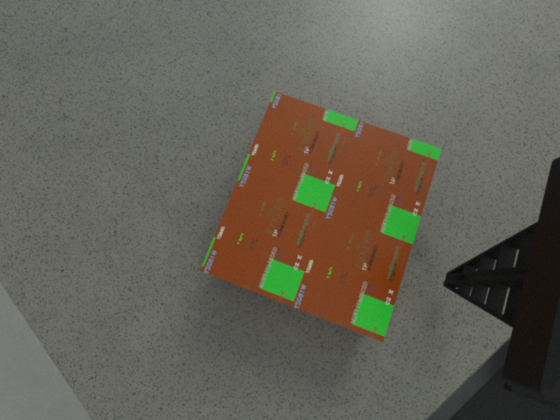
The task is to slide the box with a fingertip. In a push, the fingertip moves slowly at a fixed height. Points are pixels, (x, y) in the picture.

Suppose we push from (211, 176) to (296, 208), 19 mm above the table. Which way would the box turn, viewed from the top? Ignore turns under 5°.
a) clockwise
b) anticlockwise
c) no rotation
c
